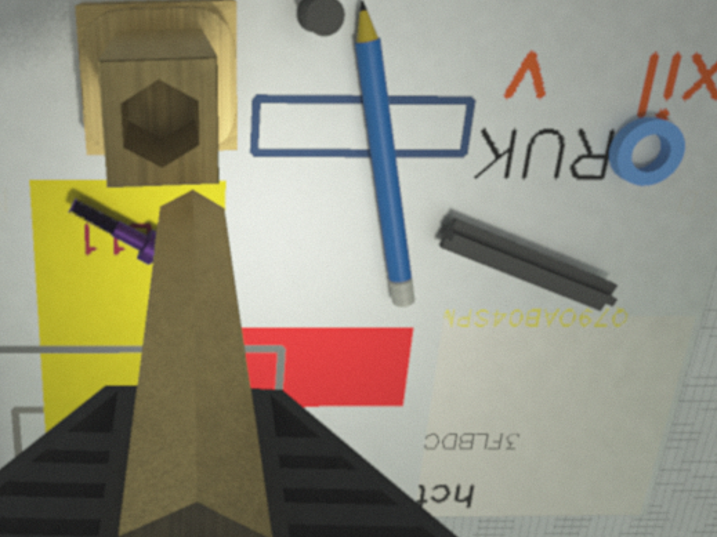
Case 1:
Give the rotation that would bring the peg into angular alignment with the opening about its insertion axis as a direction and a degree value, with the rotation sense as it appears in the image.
anticlockwise 3.1 deg

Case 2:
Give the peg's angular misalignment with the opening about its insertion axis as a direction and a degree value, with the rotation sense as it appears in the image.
clockwise 3.1 deg

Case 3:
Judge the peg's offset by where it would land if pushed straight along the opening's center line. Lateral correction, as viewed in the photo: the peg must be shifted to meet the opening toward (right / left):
Left

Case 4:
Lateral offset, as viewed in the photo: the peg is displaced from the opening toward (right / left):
Right

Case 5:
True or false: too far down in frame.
True

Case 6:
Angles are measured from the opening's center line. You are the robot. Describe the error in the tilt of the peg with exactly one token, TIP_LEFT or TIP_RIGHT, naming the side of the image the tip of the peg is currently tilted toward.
TIP_RIGHT

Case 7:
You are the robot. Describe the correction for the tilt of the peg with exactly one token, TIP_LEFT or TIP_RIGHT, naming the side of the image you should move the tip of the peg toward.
TIP_LEFT
